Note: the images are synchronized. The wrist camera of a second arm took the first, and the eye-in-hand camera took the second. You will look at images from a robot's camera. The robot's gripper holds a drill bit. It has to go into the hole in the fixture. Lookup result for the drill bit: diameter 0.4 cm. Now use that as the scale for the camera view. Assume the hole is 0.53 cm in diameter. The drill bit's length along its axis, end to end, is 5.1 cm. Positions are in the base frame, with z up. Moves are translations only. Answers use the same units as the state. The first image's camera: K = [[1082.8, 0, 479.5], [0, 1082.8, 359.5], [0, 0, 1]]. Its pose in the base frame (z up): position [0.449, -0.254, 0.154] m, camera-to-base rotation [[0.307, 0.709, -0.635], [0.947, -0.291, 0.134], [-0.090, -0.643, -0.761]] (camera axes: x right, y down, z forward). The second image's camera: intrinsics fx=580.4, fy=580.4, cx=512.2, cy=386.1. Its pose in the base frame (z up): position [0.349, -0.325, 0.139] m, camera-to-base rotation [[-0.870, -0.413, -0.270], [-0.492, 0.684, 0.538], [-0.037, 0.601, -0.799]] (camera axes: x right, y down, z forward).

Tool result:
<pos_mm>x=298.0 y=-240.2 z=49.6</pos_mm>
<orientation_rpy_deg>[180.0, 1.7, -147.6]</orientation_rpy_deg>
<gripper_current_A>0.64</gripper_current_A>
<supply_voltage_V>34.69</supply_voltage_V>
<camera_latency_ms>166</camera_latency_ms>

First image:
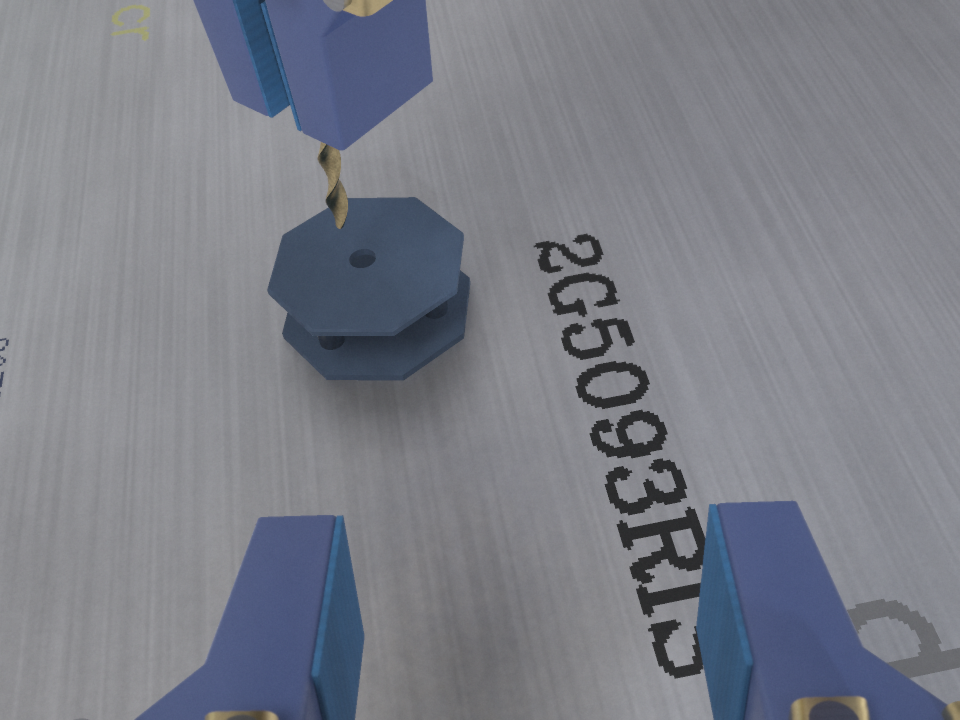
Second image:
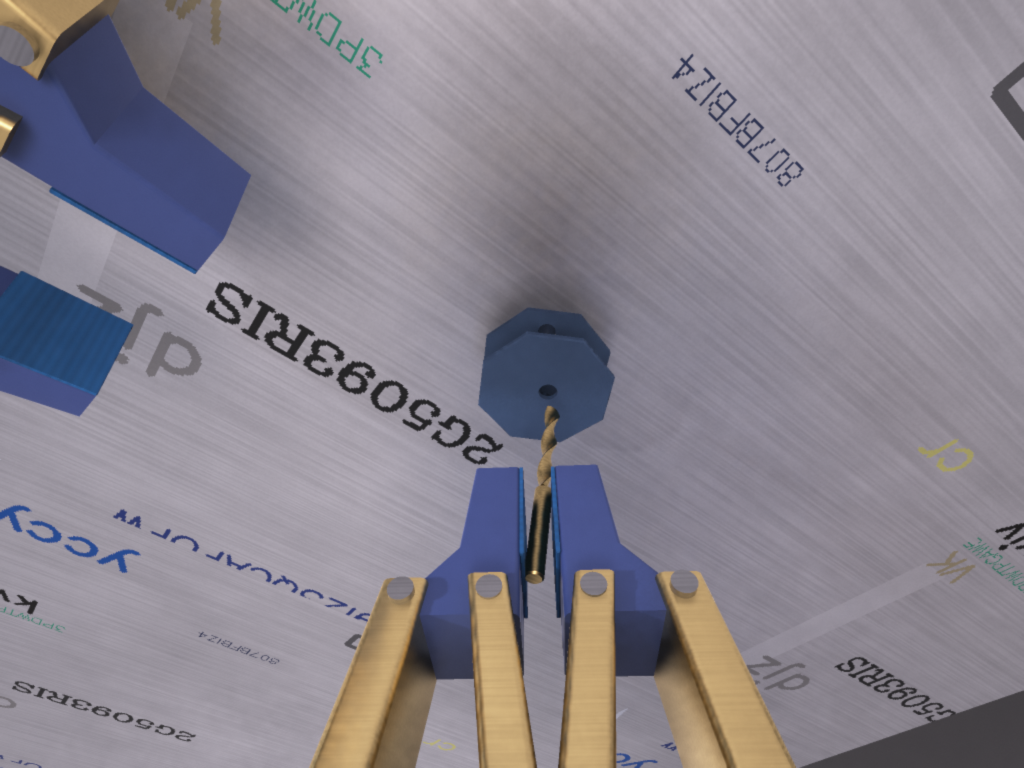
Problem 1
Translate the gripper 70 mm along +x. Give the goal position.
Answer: x=368.0 y=-240.2 z=49.6
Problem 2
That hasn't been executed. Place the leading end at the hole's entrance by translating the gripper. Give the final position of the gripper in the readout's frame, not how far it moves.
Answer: x=297.9 y=-237.8 z=38.9
